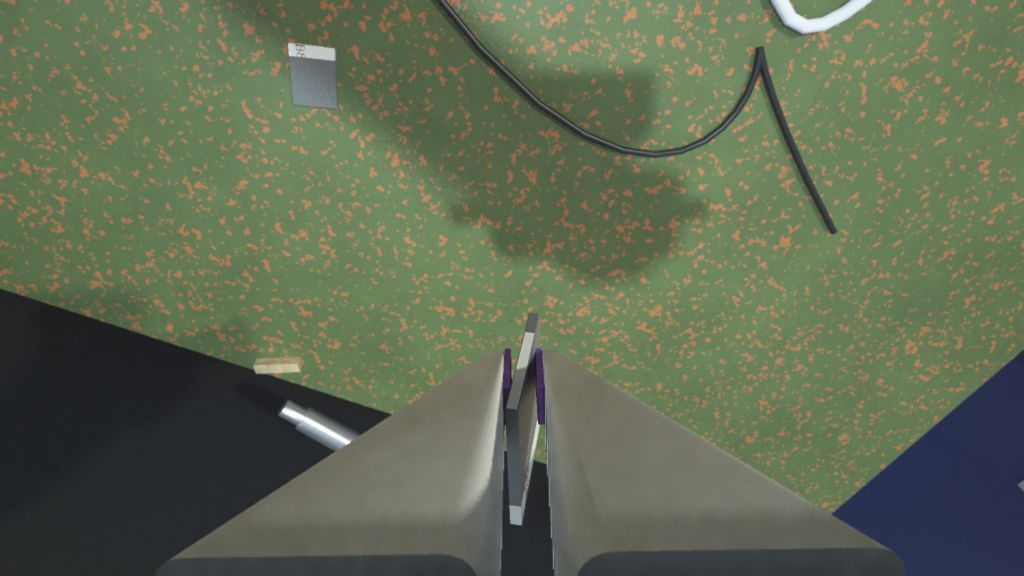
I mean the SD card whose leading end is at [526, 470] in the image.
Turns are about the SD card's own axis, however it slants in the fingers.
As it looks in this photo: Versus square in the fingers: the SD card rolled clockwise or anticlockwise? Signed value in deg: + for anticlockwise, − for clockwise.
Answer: -10
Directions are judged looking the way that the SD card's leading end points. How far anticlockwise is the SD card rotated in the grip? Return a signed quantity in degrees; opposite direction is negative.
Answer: -10
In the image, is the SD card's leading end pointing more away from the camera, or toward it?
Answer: away
